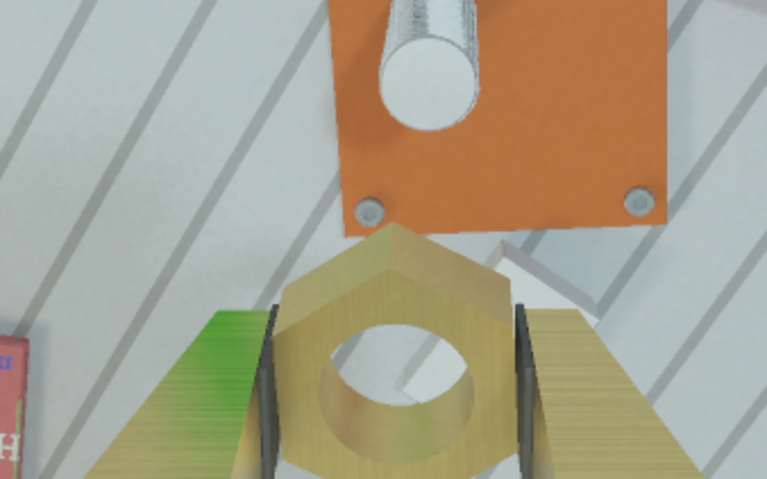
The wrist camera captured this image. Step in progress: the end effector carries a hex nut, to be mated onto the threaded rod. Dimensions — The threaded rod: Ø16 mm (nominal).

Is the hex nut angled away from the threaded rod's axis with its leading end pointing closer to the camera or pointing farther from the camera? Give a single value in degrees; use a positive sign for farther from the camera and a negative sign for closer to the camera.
-2

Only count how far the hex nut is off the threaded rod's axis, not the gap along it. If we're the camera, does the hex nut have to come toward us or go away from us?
toward us
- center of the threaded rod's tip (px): (428, 84)
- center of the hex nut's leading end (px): (400, 340)
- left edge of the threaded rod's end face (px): (382, 81)
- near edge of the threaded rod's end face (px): (432, 38)
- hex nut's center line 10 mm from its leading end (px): (397, 380)
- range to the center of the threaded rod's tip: 24.8 cm
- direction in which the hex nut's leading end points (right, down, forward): [0.03, -0.36, 0.93]

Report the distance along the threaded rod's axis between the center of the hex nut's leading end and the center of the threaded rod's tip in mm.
Hard to tell from nearly end-on: roughly 53 to 79 mm. A look from the side would settle it.
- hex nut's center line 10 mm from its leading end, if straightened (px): (397, 377)
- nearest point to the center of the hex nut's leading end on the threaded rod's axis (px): (418, 242)
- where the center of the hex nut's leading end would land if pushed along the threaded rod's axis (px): (415, 158)
